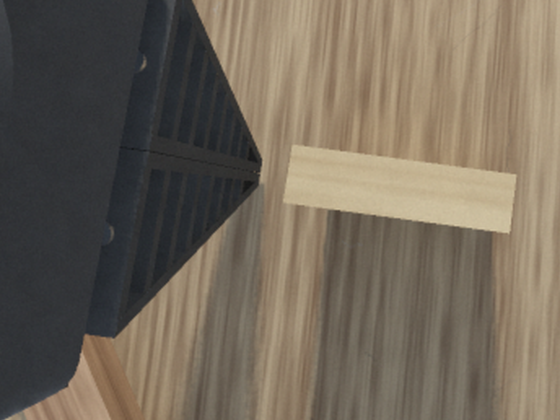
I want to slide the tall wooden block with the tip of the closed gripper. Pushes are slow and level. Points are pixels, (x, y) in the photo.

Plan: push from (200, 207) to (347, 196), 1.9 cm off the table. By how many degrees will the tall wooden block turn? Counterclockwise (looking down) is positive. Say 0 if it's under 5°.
0

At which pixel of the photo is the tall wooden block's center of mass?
(405, 191)

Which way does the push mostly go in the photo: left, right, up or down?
right
